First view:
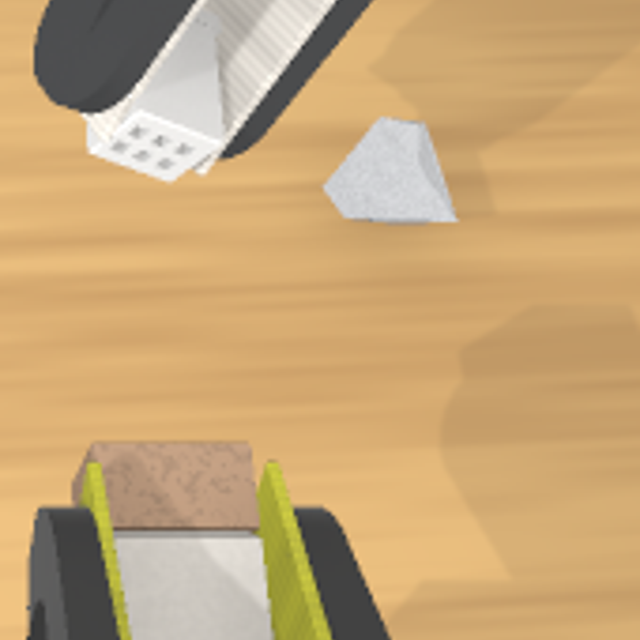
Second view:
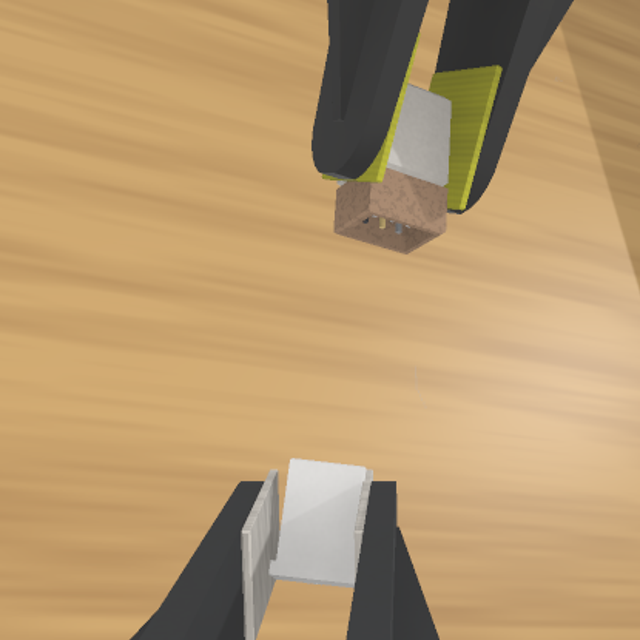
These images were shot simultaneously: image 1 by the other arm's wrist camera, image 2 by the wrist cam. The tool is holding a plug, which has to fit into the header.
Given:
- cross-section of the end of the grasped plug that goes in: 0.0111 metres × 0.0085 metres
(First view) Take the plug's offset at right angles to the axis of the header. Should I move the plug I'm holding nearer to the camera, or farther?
I should move it nearer.

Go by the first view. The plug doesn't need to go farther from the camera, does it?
No, it doesn't.

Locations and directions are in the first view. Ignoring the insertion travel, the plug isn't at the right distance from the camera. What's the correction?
Bring it closer to the camera.

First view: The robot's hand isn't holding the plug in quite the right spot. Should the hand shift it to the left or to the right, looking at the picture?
It should shift it to the left.

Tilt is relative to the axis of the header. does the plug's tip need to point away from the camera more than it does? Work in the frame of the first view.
yes

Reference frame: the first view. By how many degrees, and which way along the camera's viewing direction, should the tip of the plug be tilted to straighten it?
3° away from the camera

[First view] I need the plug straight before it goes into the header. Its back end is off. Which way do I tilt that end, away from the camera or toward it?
Toward the camera.
